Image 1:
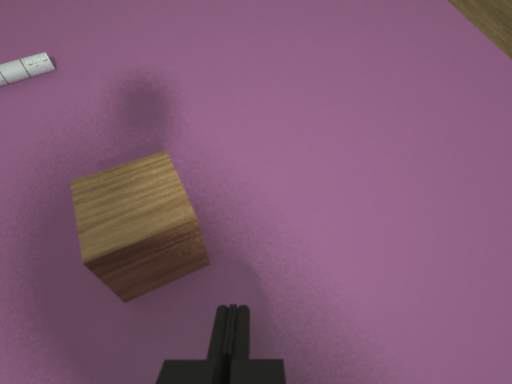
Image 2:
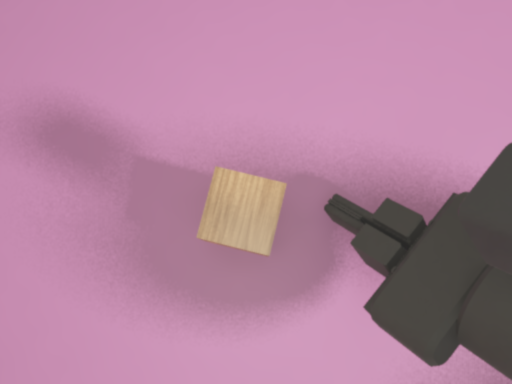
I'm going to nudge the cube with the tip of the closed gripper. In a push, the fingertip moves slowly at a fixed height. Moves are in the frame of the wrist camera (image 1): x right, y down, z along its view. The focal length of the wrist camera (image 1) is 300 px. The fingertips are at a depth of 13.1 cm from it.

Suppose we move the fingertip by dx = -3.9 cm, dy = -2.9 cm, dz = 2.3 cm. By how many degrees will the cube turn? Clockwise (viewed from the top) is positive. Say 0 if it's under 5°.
0
